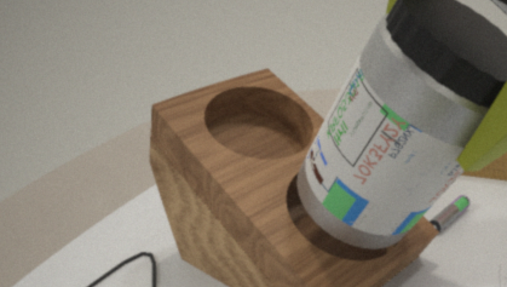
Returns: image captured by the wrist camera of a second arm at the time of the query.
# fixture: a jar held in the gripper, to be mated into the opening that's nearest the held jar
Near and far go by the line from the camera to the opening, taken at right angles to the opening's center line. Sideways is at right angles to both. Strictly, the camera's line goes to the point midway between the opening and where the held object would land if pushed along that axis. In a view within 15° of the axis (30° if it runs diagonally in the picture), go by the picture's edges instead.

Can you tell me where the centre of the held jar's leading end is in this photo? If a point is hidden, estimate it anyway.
(354, 197)
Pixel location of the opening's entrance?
(346, 207)
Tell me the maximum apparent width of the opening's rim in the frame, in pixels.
123 px
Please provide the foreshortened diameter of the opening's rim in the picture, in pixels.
89 px
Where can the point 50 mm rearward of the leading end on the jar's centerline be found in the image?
(403, 129)
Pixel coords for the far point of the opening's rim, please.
(366, 172)
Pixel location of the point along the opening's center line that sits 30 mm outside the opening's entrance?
(368, 169)
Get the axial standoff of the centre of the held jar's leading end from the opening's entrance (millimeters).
8.5 mm
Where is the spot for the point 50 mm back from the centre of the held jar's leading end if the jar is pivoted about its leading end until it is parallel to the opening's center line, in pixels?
(395, 126)
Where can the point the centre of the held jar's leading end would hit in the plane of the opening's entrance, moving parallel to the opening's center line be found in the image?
(349, 207)
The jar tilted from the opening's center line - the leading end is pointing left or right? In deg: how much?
Left, 4°
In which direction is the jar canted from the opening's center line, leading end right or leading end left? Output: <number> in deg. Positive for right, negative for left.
-4
